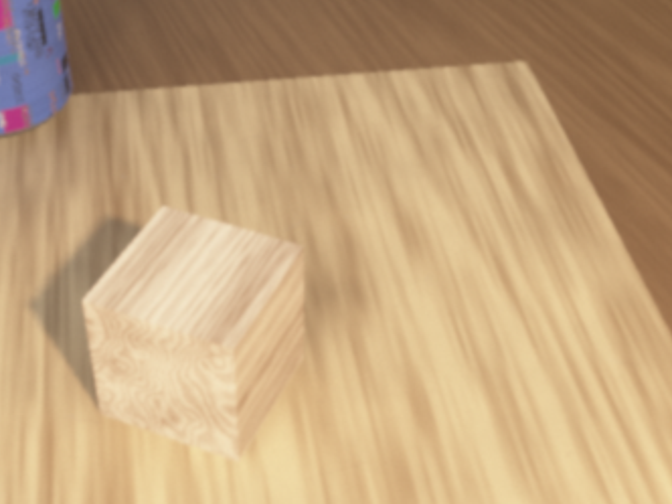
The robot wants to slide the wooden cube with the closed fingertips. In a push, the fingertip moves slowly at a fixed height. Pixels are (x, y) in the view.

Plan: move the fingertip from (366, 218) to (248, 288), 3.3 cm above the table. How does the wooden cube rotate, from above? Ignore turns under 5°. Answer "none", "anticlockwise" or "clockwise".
none
